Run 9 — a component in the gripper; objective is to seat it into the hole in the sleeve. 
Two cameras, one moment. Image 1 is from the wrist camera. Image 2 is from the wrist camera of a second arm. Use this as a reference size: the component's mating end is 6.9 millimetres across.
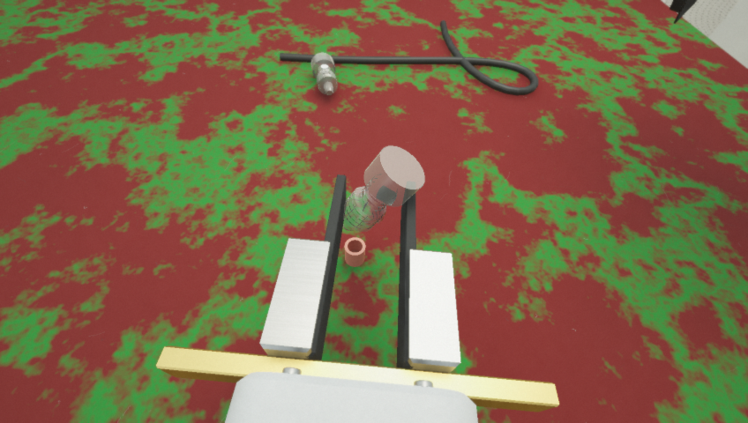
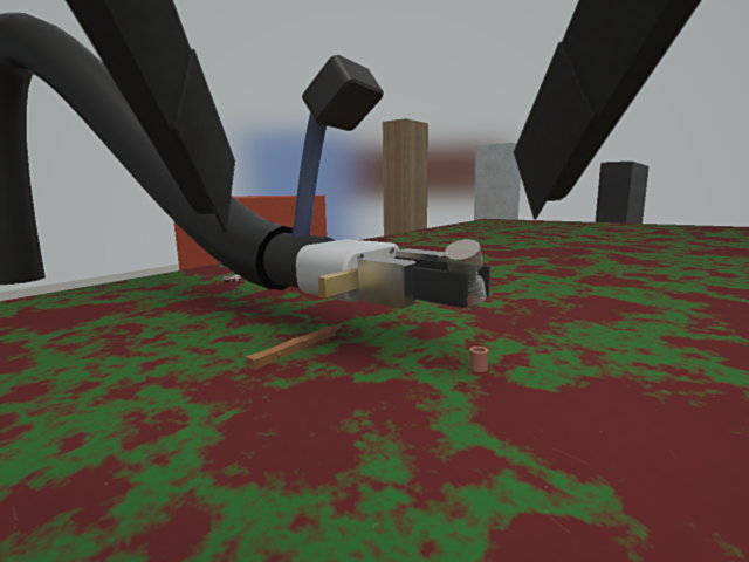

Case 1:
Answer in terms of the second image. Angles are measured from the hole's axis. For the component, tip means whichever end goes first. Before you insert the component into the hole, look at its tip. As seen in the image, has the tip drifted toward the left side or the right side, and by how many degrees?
The right side, 10 degrees
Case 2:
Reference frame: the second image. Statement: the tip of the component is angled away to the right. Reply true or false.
true
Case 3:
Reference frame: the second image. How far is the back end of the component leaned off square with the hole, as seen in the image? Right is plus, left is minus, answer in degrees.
-10°
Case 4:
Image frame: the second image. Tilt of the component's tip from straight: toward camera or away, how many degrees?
Away, 25°
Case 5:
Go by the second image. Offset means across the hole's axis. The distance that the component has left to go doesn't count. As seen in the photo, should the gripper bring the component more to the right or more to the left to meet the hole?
It should bring it more to the right.
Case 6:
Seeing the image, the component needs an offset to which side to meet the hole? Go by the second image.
The right
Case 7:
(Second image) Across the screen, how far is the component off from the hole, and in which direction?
3.1 mm to the left
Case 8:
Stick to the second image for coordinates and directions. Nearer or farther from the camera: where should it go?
nearer
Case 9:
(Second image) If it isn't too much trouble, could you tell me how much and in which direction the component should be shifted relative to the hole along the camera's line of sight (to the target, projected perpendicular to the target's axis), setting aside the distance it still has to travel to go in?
5.3 mm toward the camera
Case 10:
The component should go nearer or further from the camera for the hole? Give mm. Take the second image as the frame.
Nearer, 5.3 mm.
